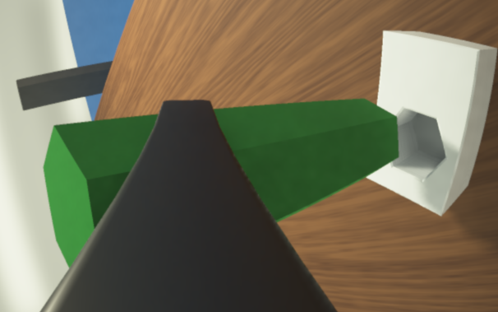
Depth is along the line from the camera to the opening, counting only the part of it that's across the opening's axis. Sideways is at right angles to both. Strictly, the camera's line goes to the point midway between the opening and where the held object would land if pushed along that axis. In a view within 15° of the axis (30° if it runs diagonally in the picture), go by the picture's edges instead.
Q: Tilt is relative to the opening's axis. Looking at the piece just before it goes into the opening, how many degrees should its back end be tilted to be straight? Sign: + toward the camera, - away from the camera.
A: -12°
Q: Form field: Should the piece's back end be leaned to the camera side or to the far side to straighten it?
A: The back end should be leaned 12° to the far side.
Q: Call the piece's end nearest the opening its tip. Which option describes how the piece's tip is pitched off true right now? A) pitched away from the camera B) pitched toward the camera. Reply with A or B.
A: A
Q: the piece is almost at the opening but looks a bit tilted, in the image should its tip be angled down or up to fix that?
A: its tip should be angled up.
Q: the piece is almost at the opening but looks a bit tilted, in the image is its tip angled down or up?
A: its tip is angled down.
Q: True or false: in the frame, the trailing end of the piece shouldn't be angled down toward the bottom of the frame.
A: False
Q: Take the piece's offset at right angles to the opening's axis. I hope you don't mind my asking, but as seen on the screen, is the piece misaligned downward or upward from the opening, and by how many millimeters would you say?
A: Upward, 13.0 mm
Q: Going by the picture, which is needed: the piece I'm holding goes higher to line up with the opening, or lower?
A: lower
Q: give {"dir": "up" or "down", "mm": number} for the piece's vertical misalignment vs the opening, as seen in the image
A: {"dir": "up", "mm": 13.0}
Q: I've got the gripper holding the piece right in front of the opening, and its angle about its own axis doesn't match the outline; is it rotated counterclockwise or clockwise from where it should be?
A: It's rotated 12° clockwise from where it should be.
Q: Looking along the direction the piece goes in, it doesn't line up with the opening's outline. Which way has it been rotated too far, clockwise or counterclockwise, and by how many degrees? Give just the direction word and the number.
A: clockwise 12
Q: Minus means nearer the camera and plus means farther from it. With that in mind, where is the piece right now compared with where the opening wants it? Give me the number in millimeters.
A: +8.2 mm
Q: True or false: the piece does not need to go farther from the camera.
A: True
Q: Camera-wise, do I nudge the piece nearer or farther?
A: nearer
